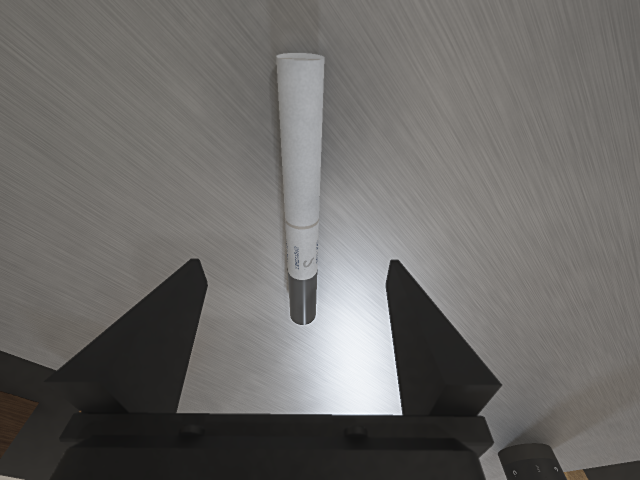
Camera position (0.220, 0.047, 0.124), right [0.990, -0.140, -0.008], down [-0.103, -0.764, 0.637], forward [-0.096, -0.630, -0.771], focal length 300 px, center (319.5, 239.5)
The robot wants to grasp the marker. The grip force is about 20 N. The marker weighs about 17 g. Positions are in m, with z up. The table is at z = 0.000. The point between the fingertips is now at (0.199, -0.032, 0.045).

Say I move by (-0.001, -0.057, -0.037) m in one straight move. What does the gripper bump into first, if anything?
Nothing
